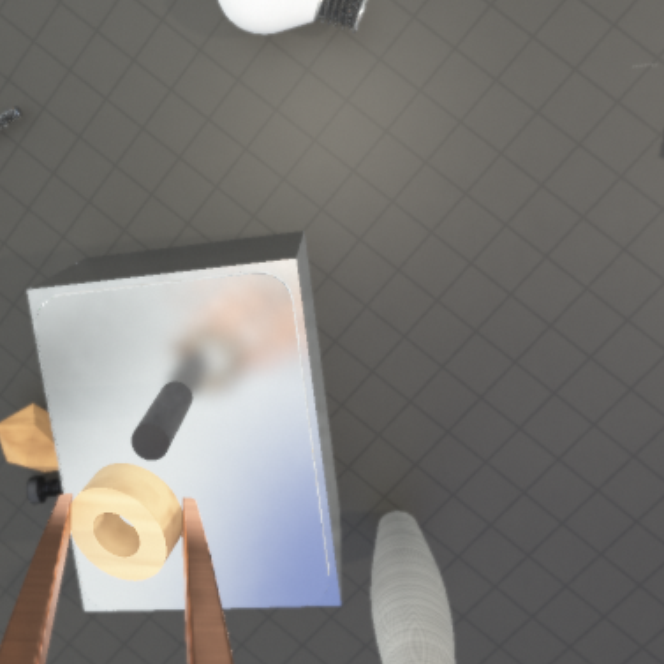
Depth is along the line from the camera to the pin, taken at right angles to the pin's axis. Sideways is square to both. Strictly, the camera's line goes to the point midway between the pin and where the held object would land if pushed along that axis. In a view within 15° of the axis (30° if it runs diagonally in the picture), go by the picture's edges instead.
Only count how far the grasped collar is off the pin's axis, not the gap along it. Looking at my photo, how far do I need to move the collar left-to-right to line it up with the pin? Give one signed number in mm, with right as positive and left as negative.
-4.0 mm
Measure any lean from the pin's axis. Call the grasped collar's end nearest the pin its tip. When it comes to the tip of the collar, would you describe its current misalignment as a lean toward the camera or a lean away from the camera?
Toward
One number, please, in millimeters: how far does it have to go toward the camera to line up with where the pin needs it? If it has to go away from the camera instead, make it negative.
+3.9 mm
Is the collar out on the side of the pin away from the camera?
Yes
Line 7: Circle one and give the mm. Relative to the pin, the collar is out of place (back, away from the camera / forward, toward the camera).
Back, away from the camera, 3.9 mm
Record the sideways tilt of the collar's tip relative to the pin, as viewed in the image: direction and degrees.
Right, 6°
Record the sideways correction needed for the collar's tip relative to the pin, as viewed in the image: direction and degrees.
Left, 6°
